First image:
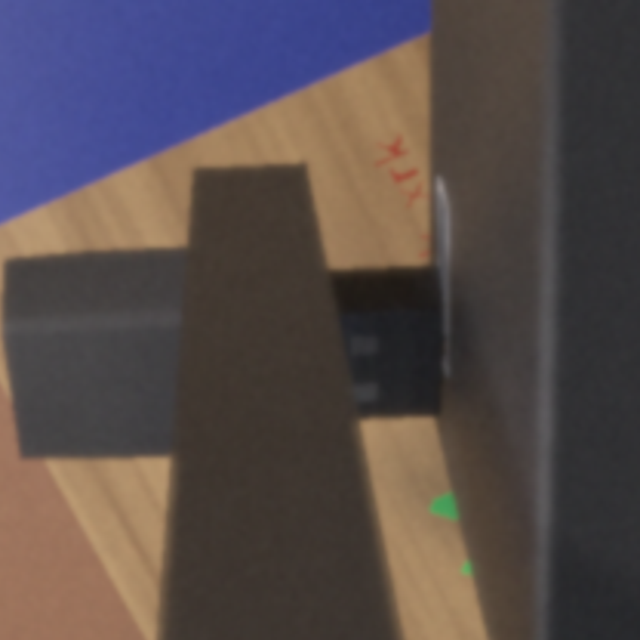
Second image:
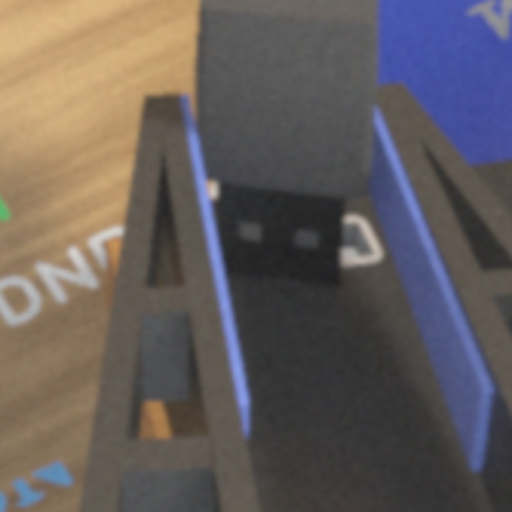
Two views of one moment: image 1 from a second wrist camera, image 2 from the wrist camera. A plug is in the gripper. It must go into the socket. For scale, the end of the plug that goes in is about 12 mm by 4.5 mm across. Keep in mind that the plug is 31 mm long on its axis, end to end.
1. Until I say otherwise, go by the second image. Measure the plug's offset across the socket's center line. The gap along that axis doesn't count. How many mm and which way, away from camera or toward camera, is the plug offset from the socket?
3.7 mm toward the camera.

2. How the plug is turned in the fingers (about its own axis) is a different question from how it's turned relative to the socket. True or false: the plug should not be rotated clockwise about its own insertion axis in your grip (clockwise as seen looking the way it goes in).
True

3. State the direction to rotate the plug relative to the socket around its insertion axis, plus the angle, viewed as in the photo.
counterclockwise, 22°

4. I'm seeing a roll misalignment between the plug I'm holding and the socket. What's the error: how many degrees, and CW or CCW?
22° CW

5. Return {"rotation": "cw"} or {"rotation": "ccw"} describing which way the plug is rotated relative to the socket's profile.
{"rotation": "cw"}

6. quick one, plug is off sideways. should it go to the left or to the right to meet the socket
to the right

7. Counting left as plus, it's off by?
2.8 mm

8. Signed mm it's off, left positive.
2.8 mm
